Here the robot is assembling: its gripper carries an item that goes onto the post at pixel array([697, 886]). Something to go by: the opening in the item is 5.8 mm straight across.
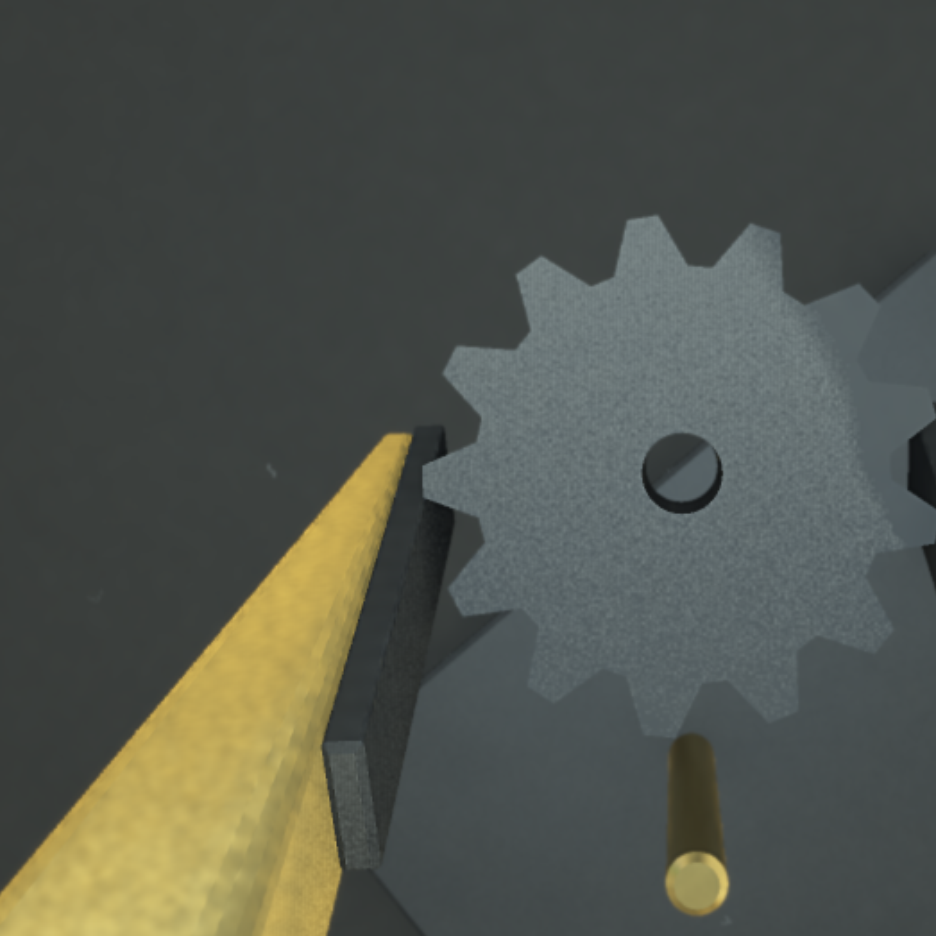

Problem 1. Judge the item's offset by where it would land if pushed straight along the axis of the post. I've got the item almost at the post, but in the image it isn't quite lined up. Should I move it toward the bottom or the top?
bottom
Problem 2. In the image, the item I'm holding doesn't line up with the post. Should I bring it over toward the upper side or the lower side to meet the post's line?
lower
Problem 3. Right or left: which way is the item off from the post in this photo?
It's off to the left.
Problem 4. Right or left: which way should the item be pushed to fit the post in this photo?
It should be pushed to the right.
